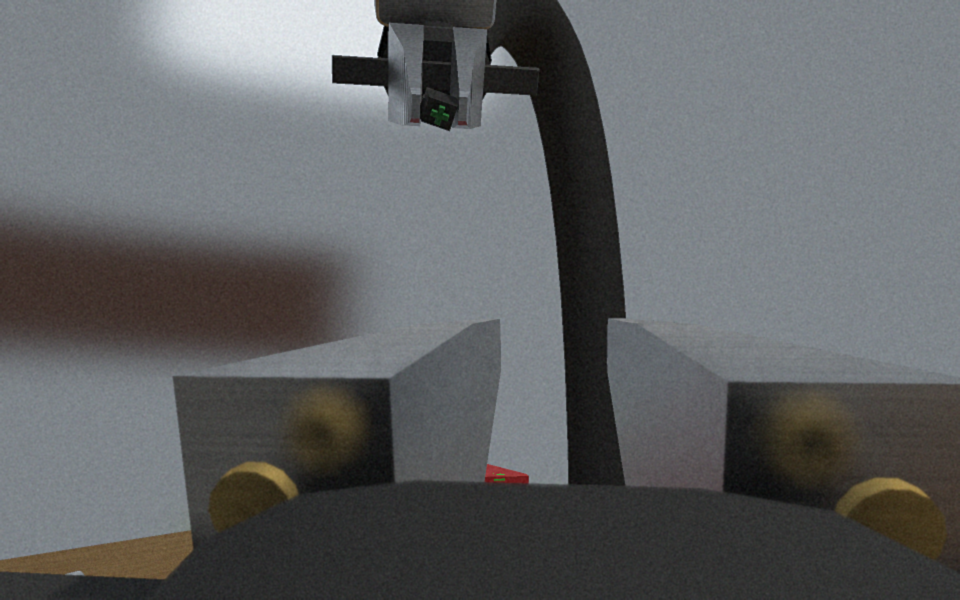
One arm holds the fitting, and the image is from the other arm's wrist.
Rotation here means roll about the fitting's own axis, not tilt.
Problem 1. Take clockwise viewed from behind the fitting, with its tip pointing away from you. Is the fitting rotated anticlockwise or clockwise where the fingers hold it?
Anticlockwise
